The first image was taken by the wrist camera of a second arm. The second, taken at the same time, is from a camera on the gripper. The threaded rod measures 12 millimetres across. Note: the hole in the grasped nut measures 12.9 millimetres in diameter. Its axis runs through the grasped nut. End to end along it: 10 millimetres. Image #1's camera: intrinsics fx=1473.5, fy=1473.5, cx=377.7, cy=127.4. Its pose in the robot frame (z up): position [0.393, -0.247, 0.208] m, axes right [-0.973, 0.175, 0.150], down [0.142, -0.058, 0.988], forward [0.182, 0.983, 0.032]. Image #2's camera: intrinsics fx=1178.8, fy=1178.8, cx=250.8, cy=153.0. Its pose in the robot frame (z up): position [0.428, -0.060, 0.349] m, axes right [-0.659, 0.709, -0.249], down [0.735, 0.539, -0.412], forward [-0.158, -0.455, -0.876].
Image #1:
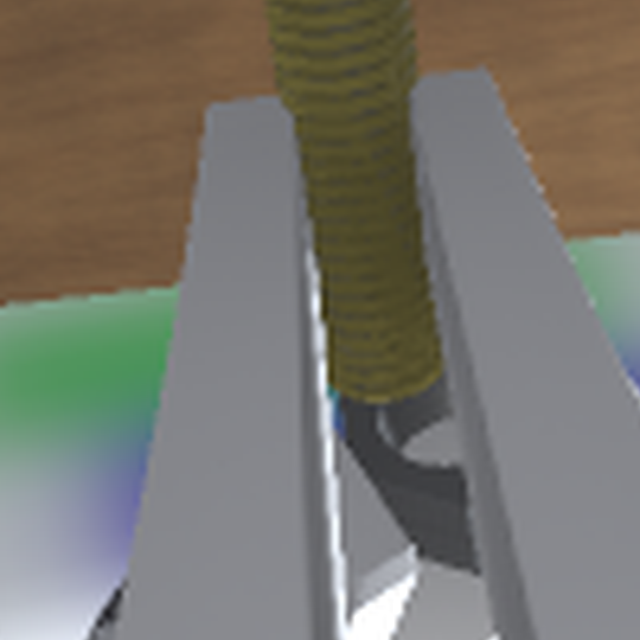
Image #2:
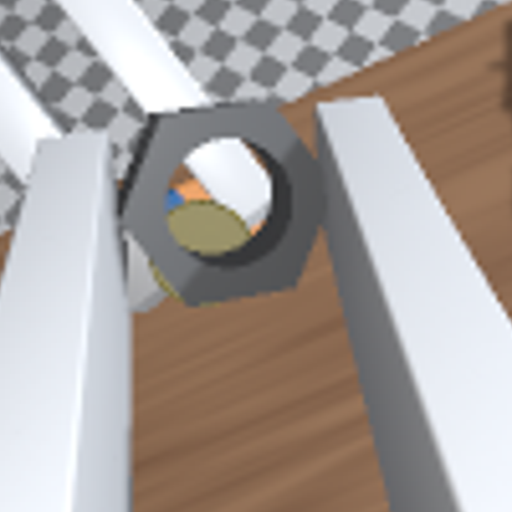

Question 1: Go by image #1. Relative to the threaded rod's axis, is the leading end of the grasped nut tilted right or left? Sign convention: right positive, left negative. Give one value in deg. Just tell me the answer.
-4
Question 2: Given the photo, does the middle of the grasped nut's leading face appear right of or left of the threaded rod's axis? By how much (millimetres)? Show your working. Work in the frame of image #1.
Leading end at (447, 404), threaded rod at (385, 362)
Gap along the axis ≈ 2.2 mm
Pushed straight on, it lands at (445, 385)
Its miss has a component of 57.5 px right
Scale that way ≈ 11.18 px/mm
Offset = 57.5 / 11.18 = 5.1 mm
=> right, 5.1 mm
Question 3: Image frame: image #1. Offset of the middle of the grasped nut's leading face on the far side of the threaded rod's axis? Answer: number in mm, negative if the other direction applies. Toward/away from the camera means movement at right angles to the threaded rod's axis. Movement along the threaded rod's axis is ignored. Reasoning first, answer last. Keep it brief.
Leading end at (447, 404), threaded rod at (385, 362)
Gap along the axis ≈ 2.2 mm
Pushed straight on, it lands at (445, 385)
Its miss has a component of 29.6 px toward the camera
Scale that way ≈ 7.11 px/mm
Offset = 29.6 / 7.11 = 4.2 mm
=> -4.2
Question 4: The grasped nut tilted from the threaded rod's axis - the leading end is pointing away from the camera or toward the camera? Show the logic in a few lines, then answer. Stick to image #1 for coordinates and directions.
Leading end at (447, 404)
10 mm back along its center line: (461, 471)
If it were straight, that would be at (456, 488)
The difference has a component of 14.8 px away from the camera
At about 7.56 px/mm, that's 14.8 / 7.56 = 2.0 mm
Its back end leans asin(2.0 / 10) = 12° that way, so its leading end points toward the camera
=> toward
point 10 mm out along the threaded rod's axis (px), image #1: (396, 446)
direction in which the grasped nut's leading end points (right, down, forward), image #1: [-0.16, -0.74, -0.65]
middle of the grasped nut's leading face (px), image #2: (212, 193)
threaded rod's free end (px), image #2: (201, 253)
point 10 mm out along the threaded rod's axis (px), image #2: (199, 257)
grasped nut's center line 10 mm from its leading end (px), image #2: (229, 203)
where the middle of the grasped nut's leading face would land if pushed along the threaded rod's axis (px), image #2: (212, 194)
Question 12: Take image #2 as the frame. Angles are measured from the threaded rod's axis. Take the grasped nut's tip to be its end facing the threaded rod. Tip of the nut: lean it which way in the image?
Right
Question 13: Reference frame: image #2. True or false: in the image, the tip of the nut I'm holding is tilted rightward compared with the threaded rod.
False
